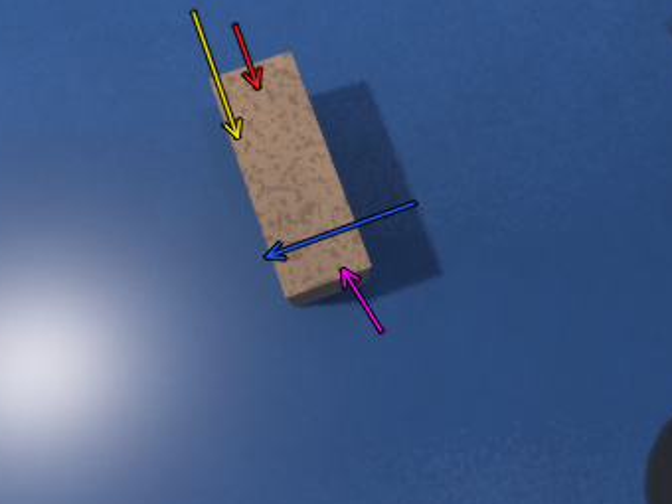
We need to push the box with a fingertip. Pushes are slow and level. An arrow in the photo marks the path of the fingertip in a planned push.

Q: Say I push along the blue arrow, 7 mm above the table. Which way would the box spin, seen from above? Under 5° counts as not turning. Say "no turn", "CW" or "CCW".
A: CW
